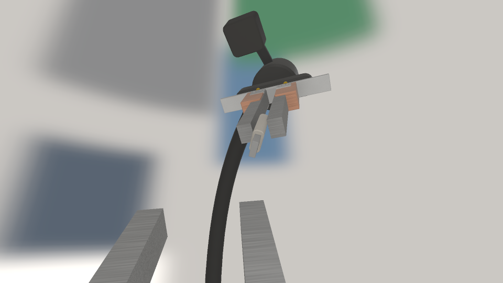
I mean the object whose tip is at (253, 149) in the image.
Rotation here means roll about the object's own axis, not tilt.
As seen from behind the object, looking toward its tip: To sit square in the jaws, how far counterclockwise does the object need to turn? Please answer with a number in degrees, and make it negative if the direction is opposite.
-27
